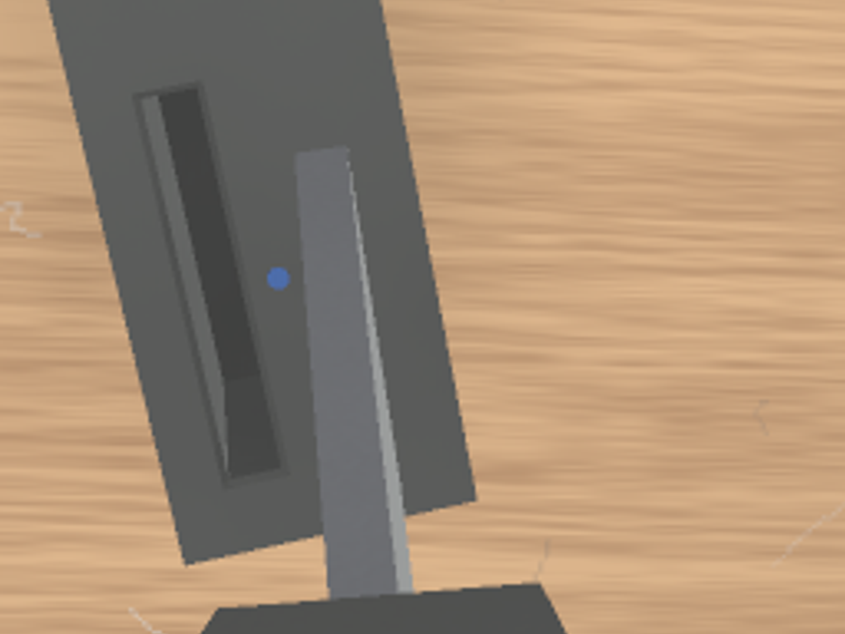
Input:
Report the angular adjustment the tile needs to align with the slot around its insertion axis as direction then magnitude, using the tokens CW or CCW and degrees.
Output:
CCW 2

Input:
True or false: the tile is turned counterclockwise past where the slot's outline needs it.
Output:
False

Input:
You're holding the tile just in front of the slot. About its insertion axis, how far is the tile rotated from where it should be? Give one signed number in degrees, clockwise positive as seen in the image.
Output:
+2°

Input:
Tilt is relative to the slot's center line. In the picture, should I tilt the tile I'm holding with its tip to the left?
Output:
Yes

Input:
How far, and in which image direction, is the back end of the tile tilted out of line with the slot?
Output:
3° to the left

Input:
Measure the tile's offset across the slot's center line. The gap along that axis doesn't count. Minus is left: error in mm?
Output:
11 mm

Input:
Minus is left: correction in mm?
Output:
-11 mm

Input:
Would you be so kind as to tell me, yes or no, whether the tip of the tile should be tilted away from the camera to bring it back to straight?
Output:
Yes

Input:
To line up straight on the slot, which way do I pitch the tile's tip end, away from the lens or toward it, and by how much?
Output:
Away from the lens, 18°

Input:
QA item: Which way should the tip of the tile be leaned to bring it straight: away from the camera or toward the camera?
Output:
The tip should be leaned 18° away from the camera.
